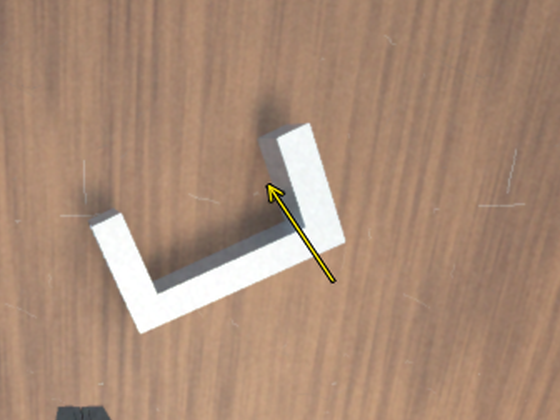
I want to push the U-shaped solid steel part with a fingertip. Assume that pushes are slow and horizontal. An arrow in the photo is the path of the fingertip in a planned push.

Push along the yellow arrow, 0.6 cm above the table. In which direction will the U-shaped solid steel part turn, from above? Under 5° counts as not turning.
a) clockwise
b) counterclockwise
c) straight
b
